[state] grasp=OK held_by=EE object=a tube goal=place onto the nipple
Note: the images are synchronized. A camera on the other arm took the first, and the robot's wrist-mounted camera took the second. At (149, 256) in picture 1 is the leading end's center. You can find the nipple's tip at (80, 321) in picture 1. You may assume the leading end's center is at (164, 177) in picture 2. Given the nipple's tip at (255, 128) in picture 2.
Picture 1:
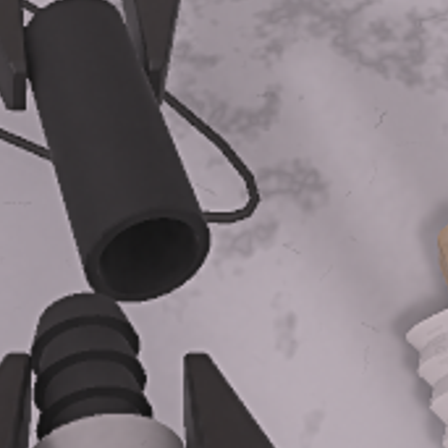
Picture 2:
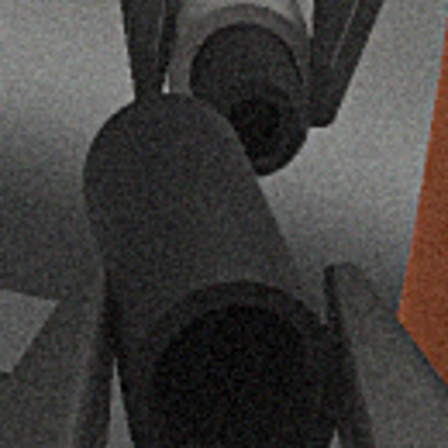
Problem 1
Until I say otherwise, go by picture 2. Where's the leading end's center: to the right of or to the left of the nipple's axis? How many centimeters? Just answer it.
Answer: left, 1.14 cm

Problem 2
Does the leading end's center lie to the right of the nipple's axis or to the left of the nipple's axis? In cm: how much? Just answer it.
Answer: left, 1.14 cm

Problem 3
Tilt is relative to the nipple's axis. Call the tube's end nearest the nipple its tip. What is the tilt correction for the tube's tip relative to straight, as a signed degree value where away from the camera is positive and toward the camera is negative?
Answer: +2°

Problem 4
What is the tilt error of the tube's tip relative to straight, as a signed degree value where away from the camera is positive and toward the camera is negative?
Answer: -2°

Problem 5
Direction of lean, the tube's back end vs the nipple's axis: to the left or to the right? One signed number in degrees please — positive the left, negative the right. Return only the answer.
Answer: -6

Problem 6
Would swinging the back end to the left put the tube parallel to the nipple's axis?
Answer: yes
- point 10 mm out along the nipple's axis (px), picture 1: (71, 258)
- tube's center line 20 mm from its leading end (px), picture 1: (113, 153)
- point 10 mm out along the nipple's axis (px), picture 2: (261, 158)
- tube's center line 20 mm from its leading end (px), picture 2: (189, 254)
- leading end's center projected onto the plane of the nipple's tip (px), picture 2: (162, 144)
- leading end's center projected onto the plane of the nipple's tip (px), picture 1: (162, 321)
